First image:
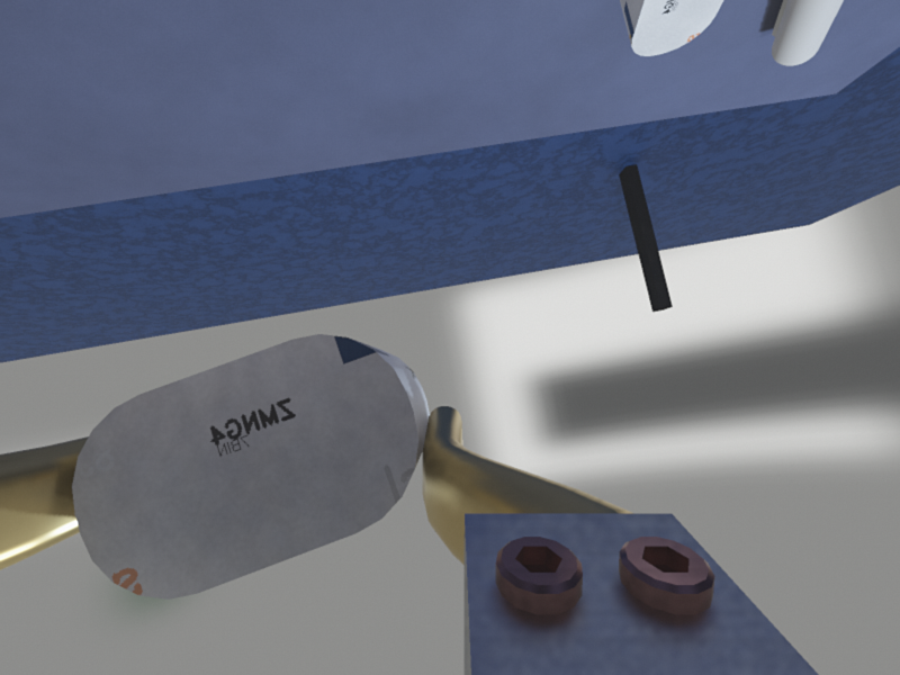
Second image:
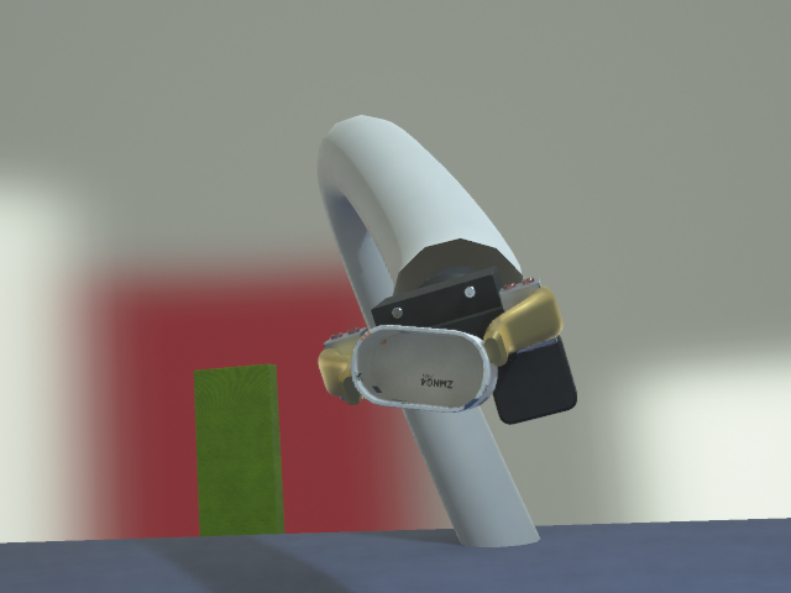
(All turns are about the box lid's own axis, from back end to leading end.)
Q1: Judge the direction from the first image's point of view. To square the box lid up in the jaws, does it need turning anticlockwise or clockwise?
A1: Clockwise
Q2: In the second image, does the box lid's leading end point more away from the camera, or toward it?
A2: Toward
